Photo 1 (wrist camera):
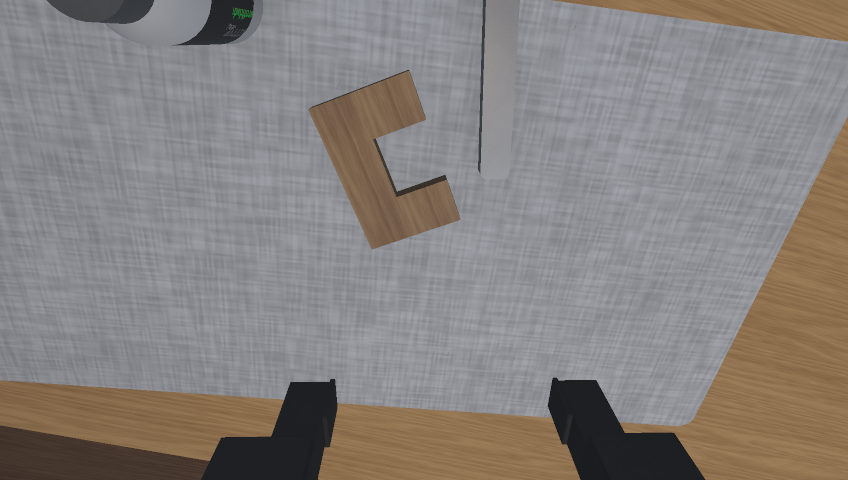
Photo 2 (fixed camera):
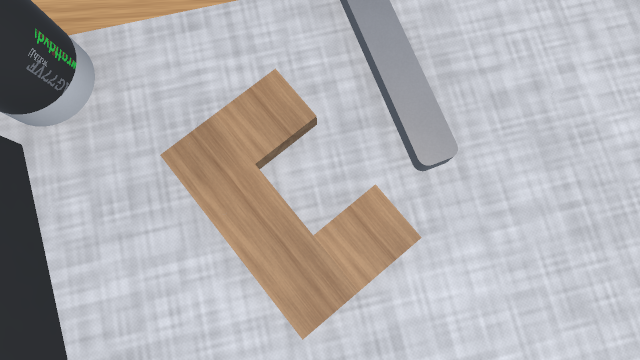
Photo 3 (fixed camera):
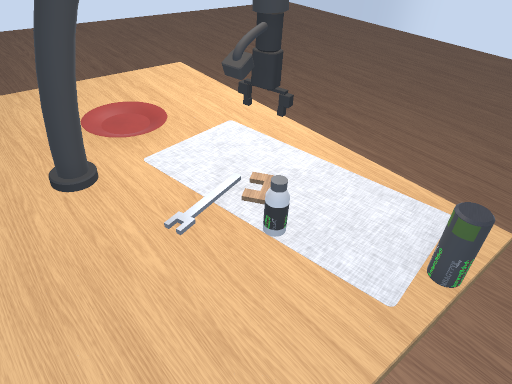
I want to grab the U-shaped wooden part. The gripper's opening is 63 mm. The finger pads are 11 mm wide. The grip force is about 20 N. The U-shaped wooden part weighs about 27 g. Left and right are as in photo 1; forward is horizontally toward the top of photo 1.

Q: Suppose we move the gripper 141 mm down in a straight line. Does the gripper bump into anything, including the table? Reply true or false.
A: false
